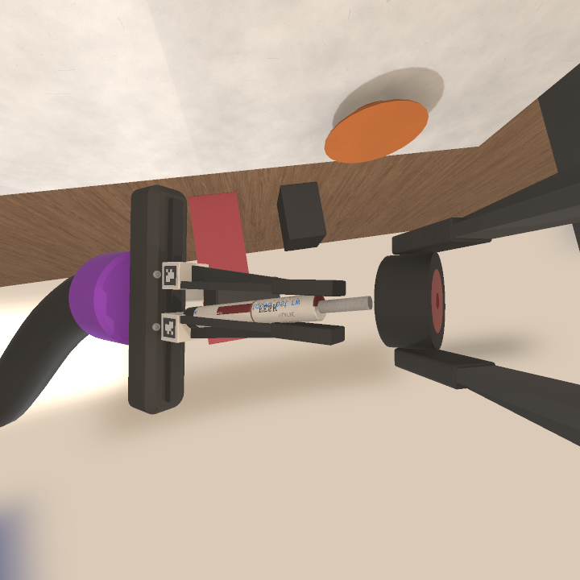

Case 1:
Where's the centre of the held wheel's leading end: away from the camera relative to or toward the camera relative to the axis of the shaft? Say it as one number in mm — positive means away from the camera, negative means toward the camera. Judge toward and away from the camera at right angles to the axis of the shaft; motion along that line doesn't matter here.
-1.6
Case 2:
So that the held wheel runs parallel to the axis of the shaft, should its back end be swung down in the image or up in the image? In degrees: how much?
up, 4.7 deg
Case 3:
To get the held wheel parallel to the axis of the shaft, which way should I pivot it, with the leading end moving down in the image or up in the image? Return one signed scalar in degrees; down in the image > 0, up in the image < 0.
4.7
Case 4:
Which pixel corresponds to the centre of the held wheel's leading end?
x=388, y=301
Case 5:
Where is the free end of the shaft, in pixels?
x=370, y=302
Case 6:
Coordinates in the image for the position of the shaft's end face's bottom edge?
x=370, y=309
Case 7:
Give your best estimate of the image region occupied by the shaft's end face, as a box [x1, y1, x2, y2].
[367, 295, 372, 309]
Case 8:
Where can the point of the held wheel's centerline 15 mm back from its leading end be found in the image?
x=426, y=301
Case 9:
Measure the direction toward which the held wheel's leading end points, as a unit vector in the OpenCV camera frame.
[-0.83, 0.02, 0.55]
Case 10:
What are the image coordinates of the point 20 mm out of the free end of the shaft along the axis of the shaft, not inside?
x=417, y=298
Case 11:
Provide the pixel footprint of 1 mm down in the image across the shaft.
2.3
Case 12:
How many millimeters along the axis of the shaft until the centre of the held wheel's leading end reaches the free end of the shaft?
8.6 mm
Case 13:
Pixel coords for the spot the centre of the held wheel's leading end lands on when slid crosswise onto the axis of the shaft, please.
x=389, y=301
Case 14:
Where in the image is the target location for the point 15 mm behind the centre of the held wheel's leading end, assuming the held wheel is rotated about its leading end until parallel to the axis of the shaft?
x=426, y=297
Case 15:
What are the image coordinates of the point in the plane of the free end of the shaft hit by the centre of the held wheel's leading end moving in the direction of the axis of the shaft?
x=369, y=302
